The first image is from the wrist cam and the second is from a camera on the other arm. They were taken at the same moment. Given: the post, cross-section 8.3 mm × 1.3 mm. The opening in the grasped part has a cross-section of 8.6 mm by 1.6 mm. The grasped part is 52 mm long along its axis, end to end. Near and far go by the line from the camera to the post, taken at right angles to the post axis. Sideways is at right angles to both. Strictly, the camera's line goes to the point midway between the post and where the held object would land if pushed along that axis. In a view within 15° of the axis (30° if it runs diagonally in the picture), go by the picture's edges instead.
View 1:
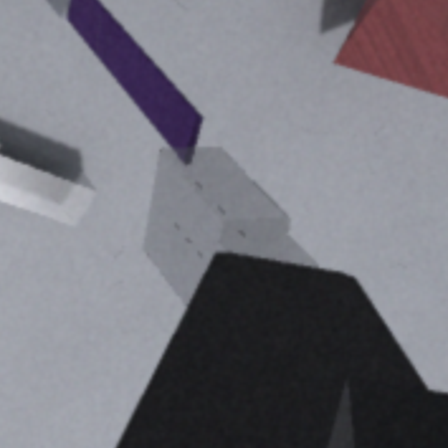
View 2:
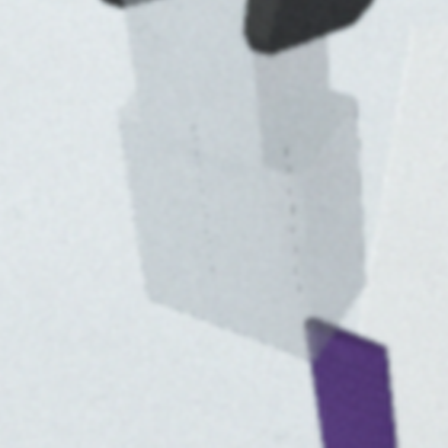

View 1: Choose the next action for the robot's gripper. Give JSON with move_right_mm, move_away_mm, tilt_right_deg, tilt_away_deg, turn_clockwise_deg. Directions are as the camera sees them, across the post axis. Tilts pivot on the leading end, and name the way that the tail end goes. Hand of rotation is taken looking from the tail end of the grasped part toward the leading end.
{"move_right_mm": 6.7, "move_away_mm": -6.2, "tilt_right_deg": -2, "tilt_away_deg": 2, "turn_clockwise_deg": 3}

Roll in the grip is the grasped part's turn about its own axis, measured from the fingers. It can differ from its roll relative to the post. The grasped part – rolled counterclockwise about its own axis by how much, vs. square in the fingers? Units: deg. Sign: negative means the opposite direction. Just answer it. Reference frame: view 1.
0
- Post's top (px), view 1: [193, 140]
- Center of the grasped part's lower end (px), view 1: [181, 198]
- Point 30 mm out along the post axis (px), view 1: [287, 250]
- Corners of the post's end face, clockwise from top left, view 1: [195, 115], [204, 115], [191, 165], [182, 164]
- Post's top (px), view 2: [345, 335]
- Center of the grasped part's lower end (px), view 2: [256, 291]
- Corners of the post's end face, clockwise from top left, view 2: [309, 314], [390, 346], [382, 357], [301, 325]
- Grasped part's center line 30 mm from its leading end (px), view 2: [229, 29]
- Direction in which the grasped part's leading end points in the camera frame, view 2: [0.03, 0.78, 0.62]
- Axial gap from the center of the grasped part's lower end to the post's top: 0.12 cm
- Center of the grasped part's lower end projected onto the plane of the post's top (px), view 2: [257, 300]
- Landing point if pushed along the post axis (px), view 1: [178, 195]
